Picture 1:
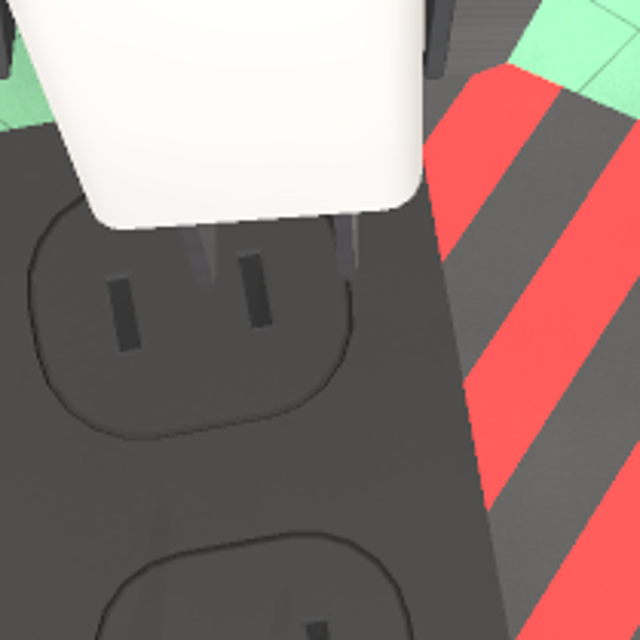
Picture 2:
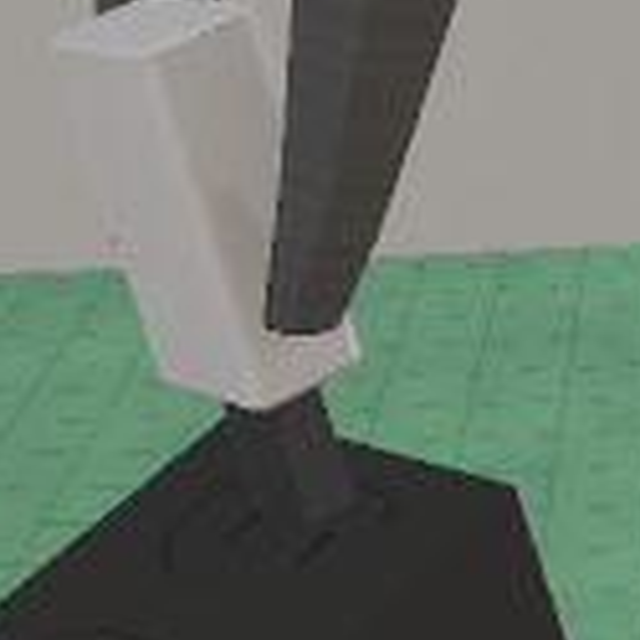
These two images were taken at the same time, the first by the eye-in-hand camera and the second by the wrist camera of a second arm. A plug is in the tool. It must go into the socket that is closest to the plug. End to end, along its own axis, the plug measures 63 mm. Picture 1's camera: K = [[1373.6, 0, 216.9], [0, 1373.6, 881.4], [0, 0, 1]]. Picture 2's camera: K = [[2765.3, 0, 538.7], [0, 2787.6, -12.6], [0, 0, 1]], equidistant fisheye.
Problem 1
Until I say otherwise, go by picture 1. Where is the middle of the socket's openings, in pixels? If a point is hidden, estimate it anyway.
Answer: (190,301)
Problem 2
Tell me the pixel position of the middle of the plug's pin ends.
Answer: (277,253)
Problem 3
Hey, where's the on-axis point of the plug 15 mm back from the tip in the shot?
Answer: (258,149)
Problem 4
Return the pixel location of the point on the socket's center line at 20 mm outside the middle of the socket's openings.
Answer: (185,198)
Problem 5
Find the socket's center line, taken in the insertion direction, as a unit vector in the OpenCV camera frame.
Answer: [0.00, -0.01, 1.00]
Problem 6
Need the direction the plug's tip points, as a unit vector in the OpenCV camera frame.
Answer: [0.14, 0.09, 0.99]
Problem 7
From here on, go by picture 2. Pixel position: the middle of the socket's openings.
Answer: (276,533)
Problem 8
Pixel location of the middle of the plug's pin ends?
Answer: (306,503)
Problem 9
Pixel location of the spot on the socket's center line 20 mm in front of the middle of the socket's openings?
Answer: (226,402)
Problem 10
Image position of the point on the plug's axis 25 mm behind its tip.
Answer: (243,317)
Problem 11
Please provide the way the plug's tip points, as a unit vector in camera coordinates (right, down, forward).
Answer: [0.27, 0.93, 0.23]
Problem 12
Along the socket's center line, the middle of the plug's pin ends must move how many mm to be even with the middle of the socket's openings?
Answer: 7 mm
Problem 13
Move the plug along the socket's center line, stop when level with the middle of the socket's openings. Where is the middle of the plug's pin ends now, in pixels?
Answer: (322,547)
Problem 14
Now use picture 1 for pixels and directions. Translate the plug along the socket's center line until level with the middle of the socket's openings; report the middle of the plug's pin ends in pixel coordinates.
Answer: (274,284)
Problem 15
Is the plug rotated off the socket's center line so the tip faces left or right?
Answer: right
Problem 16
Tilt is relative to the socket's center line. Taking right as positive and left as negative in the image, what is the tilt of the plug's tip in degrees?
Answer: 8°
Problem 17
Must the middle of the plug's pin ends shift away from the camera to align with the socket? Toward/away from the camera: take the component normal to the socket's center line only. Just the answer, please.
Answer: no
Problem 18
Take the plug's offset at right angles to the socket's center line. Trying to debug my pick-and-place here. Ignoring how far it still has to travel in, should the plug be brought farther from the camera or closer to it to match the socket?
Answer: Closer
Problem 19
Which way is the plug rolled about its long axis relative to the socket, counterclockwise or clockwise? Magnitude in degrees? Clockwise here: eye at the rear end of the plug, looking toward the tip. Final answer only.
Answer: 10° clockwise
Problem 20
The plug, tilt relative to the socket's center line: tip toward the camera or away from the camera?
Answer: toward
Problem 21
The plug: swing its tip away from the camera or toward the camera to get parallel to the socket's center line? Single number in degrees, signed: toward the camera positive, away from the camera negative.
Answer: -6
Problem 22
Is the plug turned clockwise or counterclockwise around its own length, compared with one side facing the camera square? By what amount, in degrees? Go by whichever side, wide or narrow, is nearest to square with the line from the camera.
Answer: 10° clockwise
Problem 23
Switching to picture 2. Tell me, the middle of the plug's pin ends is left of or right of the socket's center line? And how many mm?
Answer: 5 mm right
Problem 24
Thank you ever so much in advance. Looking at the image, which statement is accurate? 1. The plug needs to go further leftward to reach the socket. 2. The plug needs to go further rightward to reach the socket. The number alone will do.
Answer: 1
